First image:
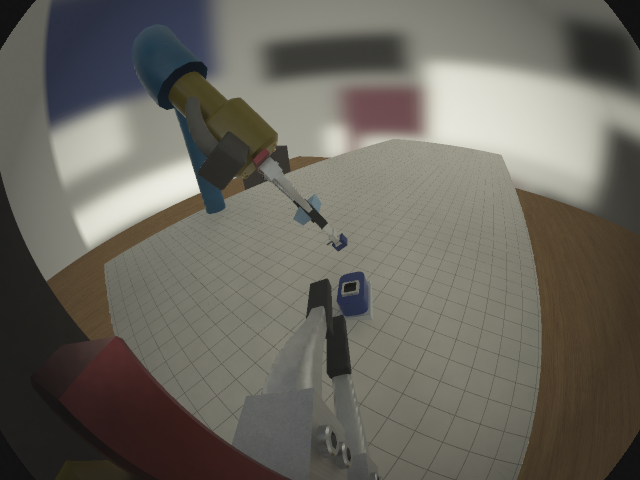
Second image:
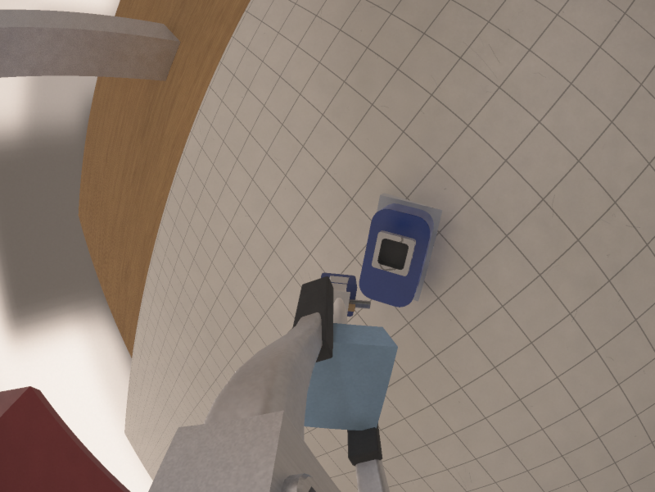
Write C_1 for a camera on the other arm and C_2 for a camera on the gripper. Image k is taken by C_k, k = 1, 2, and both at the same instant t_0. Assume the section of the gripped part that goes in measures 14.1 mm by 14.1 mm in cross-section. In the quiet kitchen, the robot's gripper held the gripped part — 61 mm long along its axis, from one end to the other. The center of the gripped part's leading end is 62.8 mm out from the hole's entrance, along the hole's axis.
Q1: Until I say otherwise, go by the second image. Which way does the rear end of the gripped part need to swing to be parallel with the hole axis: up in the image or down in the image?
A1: Up
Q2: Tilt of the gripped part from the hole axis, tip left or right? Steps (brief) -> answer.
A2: Tip at (337, 289)
50 mm back along its center line: (337, 363)
If it were straight, that would be at (275, 350)
The difference has a component of 59.0 px right
At about 3.25 px/mm, that's 59.0 / 3.25 = 18.2 mm
Its rear end leans asin(18.2 / 50) = 21° that way, so its tip points left
So: Left
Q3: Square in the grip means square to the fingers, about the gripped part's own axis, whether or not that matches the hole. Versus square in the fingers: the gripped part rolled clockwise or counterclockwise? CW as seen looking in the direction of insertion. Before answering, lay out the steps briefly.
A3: Across its tip, its midline runs from (320, 287) to (353, 290)
Square in the fingers, that would run from (321, 294) to (352, 283)
So it's rolled about 26° clockwise
So: Clockwise
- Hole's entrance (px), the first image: (350, 287)
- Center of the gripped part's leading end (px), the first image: (342, 245)
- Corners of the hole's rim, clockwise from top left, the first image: (344, 284), (356, 281), (355, 290), (343, 292)
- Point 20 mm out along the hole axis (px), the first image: (345, 275)
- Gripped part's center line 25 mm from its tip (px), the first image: (328, 229)
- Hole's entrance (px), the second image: (392, 254)
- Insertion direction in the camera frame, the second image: [0.38, -0.25, 0.89]
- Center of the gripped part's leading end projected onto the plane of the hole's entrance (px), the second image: (375, 249)
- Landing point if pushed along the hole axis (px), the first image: (358, 285)
